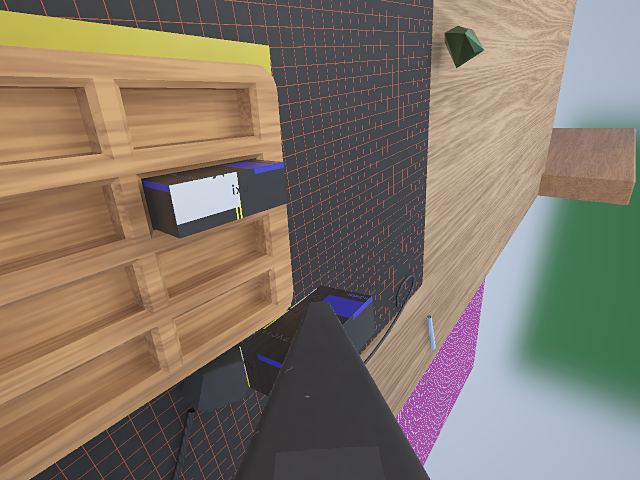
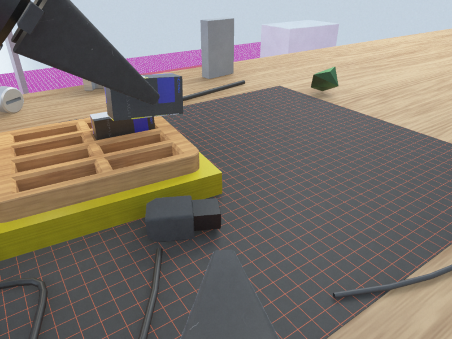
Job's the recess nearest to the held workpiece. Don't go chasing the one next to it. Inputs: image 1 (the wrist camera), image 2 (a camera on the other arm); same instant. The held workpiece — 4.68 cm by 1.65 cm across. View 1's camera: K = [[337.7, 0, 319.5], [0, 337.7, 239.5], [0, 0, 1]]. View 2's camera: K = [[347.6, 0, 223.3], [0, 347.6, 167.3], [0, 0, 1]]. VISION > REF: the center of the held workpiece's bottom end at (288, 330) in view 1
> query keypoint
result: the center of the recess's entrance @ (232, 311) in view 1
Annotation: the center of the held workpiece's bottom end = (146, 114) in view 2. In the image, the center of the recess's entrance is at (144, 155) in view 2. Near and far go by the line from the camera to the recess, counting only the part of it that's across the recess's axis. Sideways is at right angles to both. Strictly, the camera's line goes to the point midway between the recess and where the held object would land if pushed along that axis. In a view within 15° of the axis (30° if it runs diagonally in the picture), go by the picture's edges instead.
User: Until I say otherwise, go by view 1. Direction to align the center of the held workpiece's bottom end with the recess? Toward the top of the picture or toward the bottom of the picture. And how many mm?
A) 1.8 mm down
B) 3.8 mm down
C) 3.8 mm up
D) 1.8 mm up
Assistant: B
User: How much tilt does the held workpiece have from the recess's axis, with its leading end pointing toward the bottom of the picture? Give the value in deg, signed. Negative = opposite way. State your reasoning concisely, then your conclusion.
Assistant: Leading end at (288, 330)
10 mm back along its center line: (308, 336)
If it were straight, that would be at (307, 340)
The difference has a component of 3.4 px toward the top of the picture
At about 2.79 px/mm, that's 3.4 / 2.79 = 1.2 mm
Its rear end leans asin(1.2 / 10) = 7° that way, so its leading end points toward the bottom of the picture
Answer: 7
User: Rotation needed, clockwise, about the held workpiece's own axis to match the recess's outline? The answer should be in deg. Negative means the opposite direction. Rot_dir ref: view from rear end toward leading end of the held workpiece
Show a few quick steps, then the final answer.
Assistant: Across its leading end, its midline runs from (285, 311) to (291, 347)
Matched to the recess, that would run from (285, 311) to (291, 348)
So it's rolled about 1° anticlockwise
Answer: 1
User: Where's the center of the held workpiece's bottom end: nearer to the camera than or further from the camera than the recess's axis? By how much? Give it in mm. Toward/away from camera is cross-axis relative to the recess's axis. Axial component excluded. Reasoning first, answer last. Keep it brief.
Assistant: View 1: leading end at (288, 330), recess at (232, 311)
View 2: leading end at (146, 114), recess at (144, 155)
Let g be the gap along the axis, d the offset away from view 1's camera, and s the offset downward in view 1
s ≈ -3.8 mm
In view 1 it looks 22.3 mm out along the axis: 0.7 g + 0.72 d + 0.01 s = 22.3
In view 2 it looks 26.9 mm out along the axis: 0.9 g - 0.25 d - 0.37 s = 26.9
Solving: g = 29.1 mm, d = 2.7 mm
Answer: 2.7 mm further
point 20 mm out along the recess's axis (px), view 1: (263, 328)
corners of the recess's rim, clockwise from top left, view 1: (176, 321), (271, 272), (274, 304), (185, 358)
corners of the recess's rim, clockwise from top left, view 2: (107, 157), (171, 143), (180, 152), (113, 168)
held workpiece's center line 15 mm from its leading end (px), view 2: (144, 92)
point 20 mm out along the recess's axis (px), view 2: (141, 128)
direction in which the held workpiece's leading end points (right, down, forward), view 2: [-0.02, 0.93, 0.37]
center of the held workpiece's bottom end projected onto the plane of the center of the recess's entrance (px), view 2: (150, 153)
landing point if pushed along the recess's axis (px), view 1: (241, 305)
